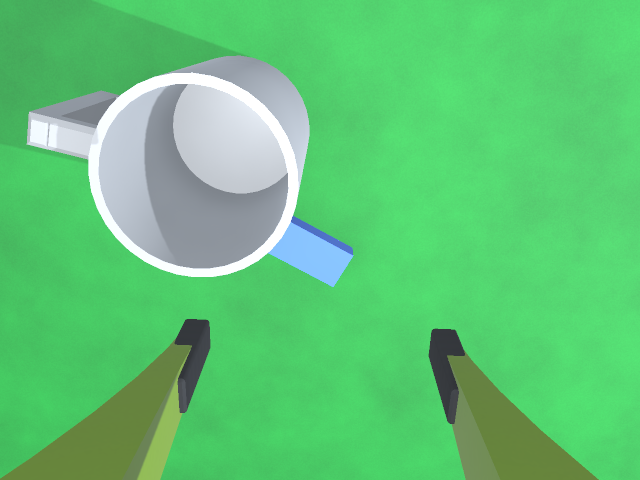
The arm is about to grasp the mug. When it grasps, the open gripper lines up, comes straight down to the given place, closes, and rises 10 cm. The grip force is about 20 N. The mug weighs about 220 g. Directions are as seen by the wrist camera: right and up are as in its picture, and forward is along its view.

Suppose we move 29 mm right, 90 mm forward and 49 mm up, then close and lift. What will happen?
The fingers miss it, and close on air.
